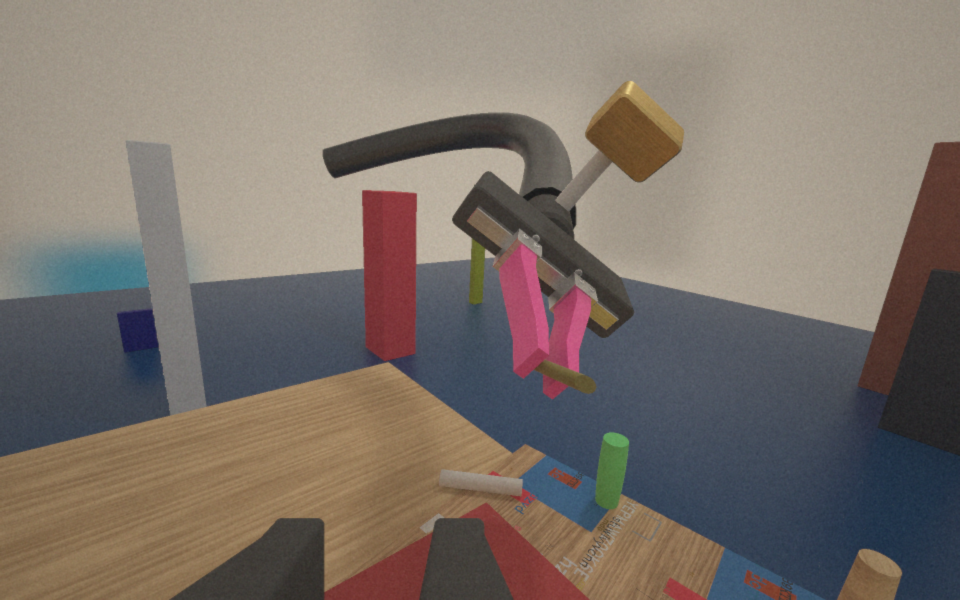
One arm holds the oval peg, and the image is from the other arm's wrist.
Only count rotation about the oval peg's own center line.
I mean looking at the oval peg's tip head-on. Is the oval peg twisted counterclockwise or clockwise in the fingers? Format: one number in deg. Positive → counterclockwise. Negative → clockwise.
8.2
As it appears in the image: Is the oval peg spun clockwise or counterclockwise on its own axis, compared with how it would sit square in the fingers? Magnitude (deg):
Counterclockwise, 8.2°
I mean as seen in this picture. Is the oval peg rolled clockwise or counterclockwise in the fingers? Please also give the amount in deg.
Counterclockwise, 8.2°
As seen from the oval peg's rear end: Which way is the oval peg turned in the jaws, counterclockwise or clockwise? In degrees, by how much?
Clockwise, 8.2°
